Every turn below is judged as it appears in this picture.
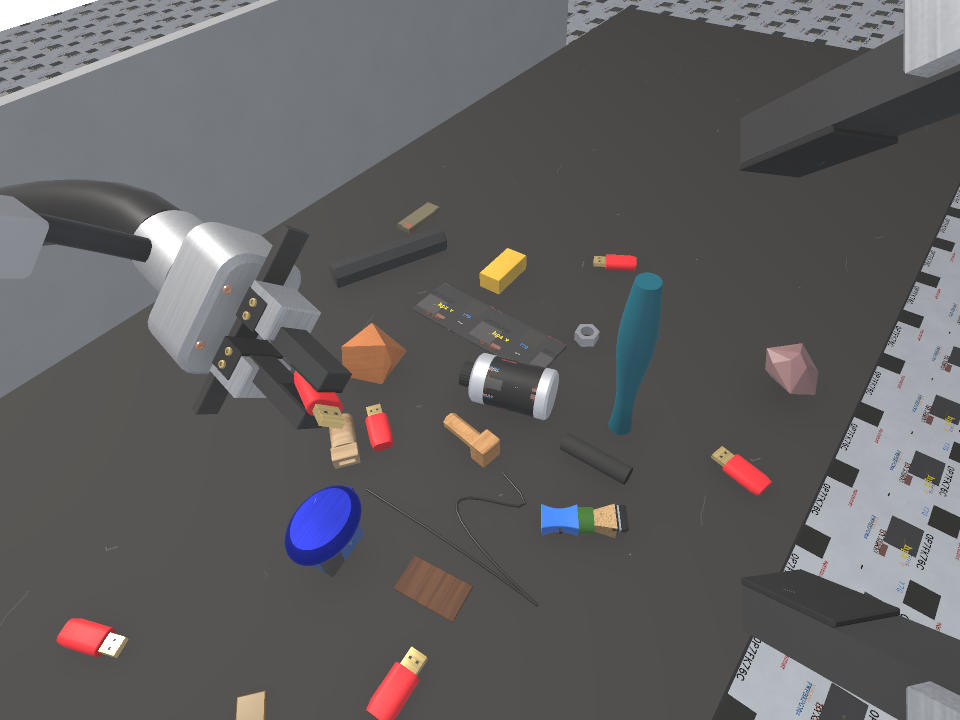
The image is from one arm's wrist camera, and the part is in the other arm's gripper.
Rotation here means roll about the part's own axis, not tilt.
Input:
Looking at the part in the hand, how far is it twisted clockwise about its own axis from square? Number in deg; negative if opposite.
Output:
-5
